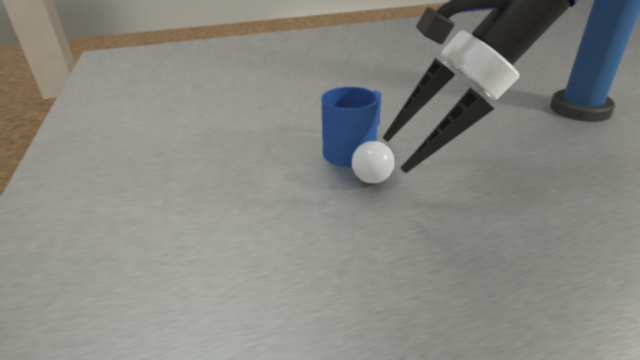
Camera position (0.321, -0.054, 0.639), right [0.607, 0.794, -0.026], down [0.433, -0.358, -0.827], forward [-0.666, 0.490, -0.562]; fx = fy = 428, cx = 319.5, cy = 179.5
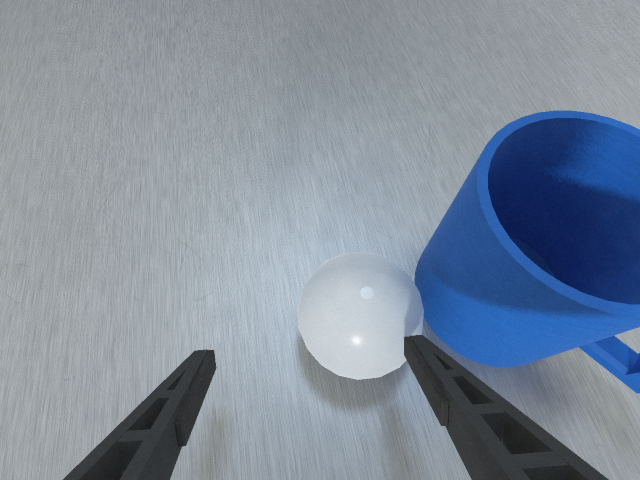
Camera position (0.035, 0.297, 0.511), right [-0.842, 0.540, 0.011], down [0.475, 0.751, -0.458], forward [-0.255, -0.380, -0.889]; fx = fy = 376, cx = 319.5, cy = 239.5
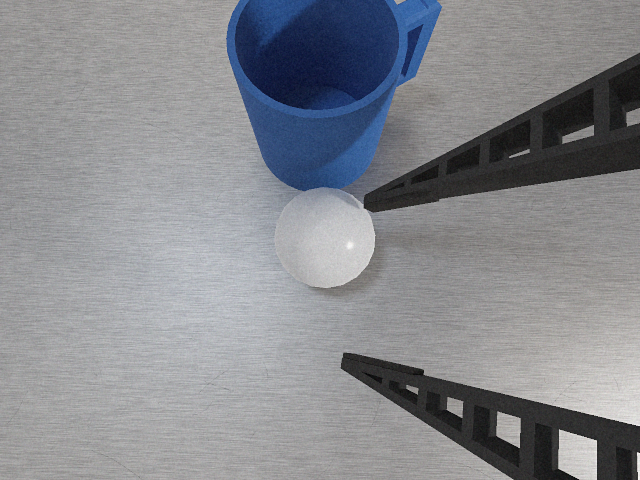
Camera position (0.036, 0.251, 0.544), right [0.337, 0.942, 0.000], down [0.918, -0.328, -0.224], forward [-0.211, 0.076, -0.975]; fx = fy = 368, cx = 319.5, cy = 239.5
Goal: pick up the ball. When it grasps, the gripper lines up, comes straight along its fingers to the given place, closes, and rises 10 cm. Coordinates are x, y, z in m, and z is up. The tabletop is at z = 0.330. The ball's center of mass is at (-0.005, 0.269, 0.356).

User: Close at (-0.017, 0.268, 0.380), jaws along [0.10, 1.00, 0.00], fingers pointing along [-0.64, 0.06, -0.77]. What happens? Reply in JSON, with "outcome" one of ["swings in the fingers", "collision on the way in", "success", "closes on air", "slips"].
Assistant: {"outcome": "slips"}
